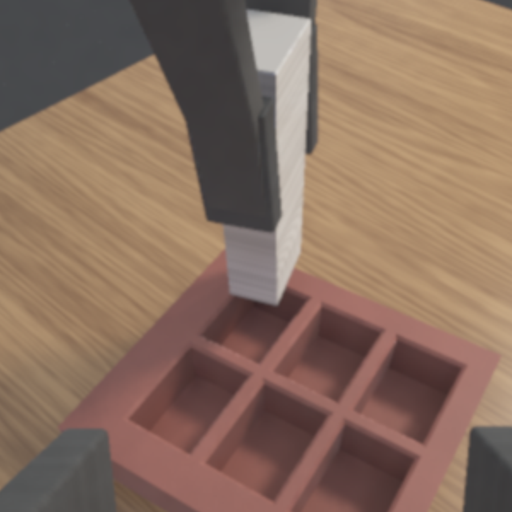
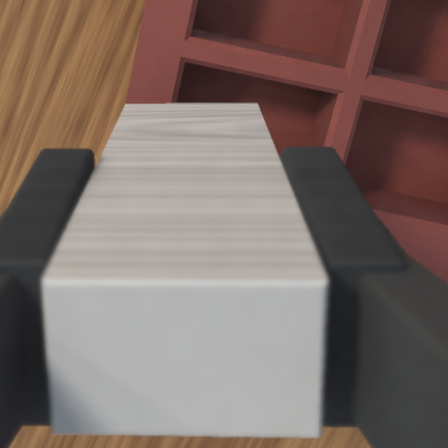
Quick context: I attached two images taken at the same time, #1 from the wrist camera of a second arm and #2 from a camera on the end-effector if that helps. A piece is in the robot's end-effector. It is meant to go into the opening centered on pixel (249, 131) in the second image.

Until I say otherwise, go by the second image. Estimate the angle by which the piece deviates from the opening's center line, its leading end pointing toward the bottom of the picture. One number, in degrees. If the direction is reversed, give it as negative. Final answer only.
0
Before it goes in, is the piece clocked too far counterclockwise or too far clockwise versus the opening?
counterclockwise
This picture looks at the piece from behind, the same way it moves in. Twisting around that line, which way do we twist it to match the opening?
Clockwise.
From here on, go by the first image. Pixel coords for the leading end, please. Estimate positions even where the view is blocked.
[266, 273]
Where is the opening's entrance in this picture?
[254, 315]
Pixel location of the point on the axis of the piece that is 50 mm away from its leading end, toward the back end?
[263, 142]
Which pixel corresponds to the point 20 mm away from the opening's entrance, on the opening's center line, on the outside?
[253, 274]
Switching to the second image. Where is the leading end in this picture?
[191, 142]
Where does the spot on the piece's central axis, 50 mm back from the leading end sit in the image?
[188, 245]
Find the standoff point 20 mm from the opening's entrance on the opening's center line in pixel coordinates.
[255, 158]
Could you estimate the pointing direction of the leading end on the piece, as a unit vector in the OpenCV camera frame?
[0.04, -0.22, 0.97]
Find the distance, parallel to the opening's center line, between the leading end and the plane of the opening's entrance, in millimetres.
8.9 mm
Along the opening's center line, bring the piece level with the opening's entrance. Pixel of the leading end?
[192, 131]
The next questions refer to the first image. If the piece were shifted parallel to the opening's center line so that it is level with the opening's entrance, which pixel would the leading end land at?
[266, 290]
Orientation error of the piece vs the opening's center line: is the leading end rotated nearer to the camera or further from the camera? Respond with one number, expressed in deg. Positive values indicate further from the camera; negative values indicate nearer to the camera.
1
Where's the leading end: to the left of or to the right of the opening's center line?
right
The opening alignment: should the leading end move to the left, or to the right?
left
